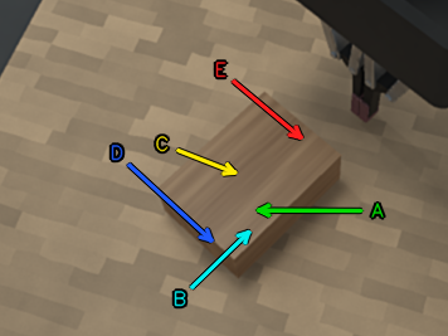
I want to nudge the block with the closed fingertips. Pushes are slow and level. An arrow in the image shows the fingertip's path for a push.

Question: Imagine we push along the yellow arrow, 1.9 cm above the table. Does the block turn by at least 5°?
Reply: No

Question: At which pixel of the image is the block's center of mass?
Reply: (251, 183)

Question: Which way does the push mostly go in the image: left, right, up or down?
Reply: right

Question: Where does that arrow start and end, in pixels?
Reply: From (178, 150) to (234, 172)
